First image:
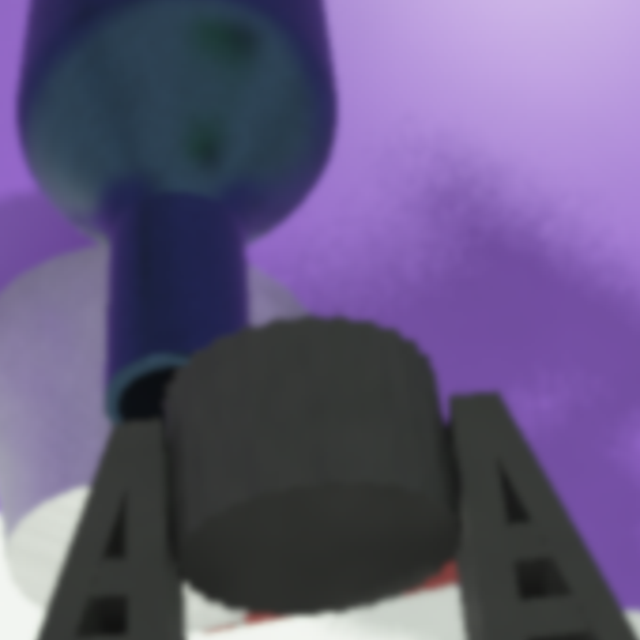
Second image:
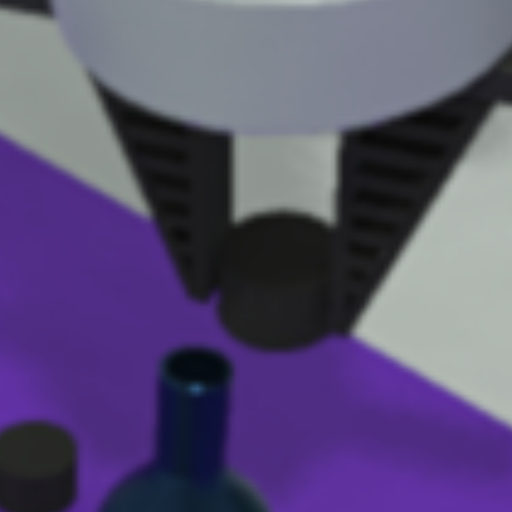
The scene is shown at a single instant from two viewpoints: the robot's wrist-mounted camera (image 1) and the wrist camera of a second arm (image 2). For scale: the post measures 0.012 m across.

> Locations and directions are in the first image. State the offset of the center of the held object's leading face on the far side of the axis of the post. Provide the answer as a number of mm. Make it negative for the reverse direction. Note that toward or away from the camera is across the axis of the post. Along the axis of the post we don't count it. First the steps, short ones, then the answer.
The first image: leading end at [301, 397], post at [179, 406]
The second image: leading end at [277, 310], post at [196, 366]
Let g be the gap along the axis, d the offset away from the first image's camera, and s the offset to the right in the first image
s ≈ 9.0 mm
In the first image it looks -0.6 mm out along the axis: 0.76 g + 0.65 d - 0.03 s = -0.6
In the second image it looks 9.4 mm out along the axis: 0.79 g - 0.57 d - 0.23 s = 9.4
Solving: g = 7.7 mm, d = -9.5 mm
Answer: -9.5
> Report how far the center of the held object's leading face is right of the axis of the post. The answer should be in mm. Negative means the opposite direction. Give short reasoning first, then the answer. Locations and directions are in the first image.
Leading end at [301, 397], post at [179, 406]
Gap along the axis ≈ 7.7 mm
Pushed straight on, it lands at [294, 317]
Its miss has a component of 118.8 px right
Scale that way ≈ 13.18 px/mm
Offset = 118.8 / 13.18 = 9.0 mm
Answer: 9.0
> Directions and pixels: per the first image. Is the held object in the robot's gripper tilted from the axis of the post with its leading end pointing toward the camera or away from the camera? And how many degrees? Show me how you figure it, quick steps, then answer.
Leading end at [301, 397]
10 mm back along its center line: [316, 521]
If it were straight, that would be at [310, 512]
The difference has a component of 10.8 px away from the camera
At about 8.88 px/mm, that's 10.8 / 8.88 = 1.2 mm
Its back end leans asin(1.2 / 10) = 7° that way, so its leading end points toward the camera
Answer: 7° toward
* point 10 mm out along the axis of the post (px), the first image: [180, 509]
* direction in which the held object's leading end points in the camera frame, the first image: [-0.09, -0.78, 0.62]
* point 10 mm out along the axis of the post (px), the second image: [199, 315]
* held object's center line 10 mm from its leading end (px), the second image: [282, 262]
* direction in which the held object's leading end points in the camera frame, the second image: [0.07, 0.62, 0.78]
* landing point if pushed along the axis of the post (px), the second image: [273, 350]
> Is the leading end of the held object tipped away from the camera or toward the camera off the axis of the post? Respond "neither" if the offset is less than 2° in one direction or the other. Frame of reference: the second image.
away
